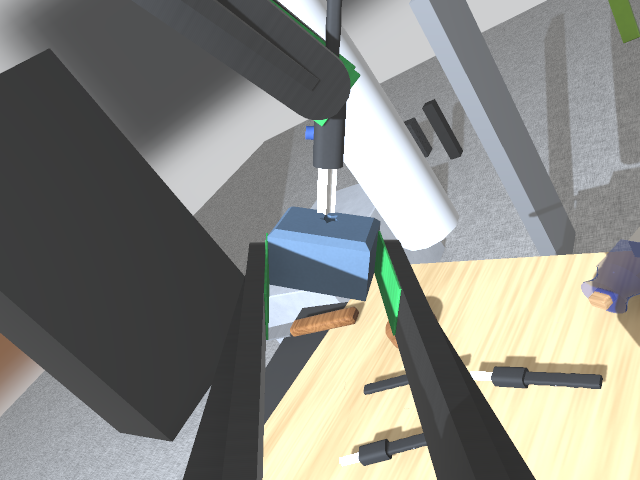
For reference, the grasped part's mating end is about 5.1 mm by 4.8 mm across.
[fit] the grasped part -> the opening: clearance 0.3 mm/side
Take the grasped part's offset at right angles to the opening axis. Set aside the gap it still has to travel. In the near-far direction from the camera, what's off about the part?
It's too near the camera.
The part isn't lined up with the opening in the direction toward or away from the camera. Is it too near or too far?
Too near
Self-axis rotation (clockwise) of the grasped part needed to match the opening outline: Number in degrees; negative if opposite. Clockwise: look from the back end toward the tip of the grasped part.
15.4
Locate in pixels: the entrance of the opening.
(329, 218)
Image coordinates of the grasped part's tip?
(325, 211)
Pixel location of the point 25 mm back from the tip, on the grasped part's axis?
(329, 123)
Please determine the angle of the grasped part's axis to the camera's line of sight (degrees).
64.4
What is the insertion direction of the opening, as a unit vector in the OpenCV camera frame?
[-0.03, 0.87, 0.48]
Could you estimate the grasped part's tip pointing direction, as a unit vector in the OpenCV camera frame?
[-0.03, 0.87, 0.48]
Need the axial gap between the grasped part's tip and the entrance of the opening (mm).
5.6
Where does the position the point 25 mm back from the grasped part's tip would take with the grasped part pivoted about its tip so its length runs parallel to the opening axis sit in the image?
(329, 123)
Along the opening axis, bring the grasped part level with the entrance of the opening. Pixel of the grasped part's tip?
(324, 229)
